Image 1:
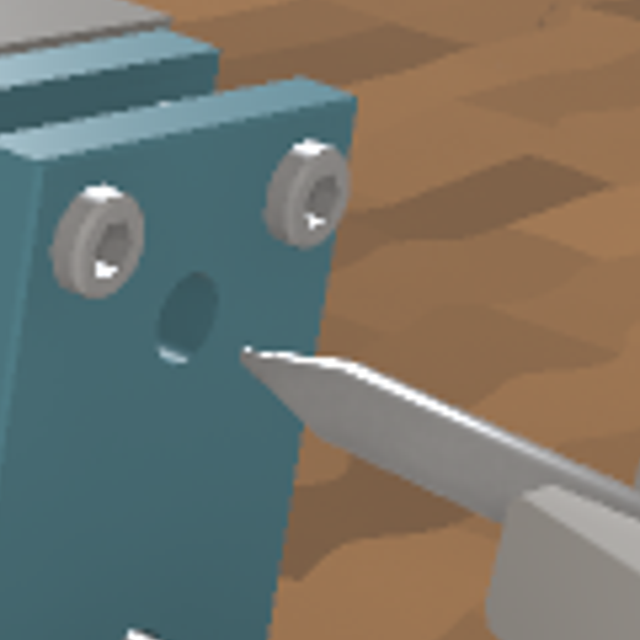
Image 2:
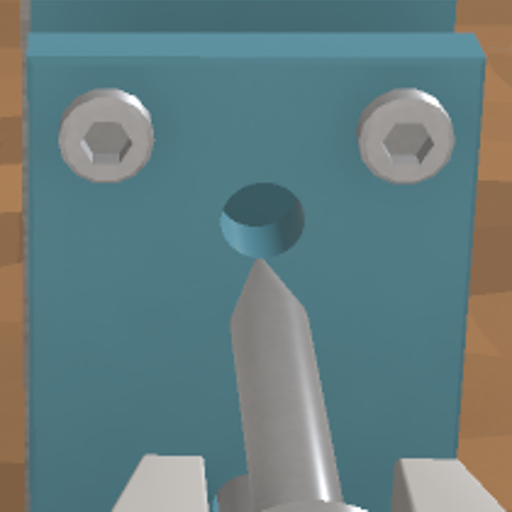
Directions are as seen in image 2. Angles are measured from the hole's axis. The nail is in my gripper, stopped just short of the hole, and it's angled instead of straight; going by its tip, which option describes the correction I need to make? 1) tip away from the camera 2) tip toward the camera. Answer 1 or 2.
1

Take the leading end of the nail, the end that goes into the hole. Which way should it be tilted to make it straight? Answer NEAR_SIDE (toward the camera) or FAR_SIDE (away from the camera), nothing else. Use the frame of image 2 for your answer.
FAR_SIDE

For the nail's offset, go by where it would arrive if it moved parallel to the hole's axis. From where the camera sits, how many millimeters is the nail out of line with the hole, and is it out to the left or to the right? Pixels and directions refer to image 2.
0.8 mm, to the left

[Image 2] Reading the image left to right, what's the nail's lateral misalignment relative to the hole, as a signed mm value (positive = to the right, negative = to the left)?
-0.8 mm

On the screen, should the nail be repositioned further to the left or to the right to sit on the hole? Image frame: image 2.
It should be repositioned further to the right.
